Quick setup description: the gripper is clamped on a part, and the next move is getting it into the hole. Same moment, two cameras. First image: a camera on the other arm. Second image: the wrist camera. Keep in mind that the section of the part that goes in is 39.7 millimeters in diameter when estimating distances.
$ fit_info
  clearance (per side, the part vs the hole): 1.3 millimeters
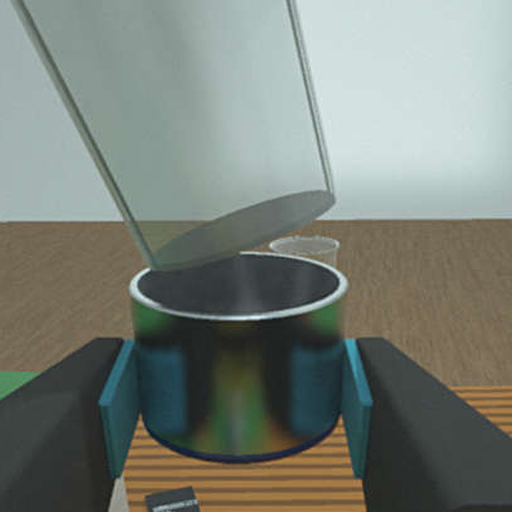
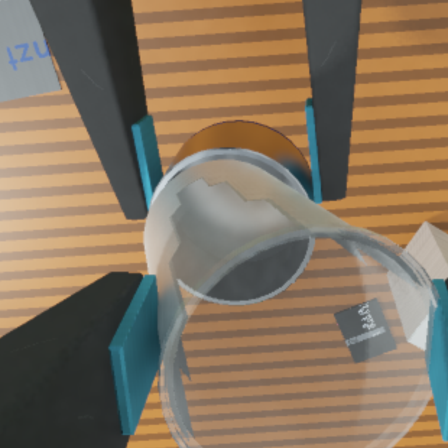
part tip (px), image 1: (241,229)
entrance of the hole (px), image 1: (238,279)
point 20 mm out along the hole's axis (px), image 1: (237,180)
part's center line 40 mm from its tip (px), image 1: (162,10)
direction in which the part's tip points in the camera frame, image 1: [0.33, 0.86, 0.39]
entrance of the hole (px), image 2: (231,231)
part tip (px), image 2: (222,236)
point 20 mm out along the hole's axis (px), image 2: (223,260)
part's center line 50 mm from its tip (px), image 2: (279,322)
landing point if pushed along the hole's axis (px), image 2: (227,221)
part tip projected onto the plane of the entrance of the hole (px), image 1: (242,283)
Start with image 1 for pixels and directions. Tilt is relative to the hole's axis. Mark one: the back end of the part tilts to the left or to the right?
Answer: left
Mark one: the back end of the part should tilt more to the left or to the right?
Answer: right
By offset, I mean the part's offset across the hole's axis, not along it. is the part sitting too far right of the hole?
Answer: yes
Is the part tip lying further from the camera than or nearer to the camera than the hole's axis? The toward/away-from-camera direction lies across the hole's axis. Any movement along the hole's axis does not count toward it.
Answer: nearer
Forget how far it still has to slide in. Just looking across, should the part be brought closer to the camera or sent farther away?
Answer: farther away
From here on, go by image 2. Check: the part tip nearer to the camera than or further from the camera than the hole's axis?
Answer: nearer
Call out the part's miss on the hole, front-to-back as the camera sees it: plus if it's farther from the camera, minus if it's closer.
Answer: -2.4 mm
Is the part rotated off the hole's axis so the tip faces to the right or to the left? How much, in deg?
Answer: left, 18°
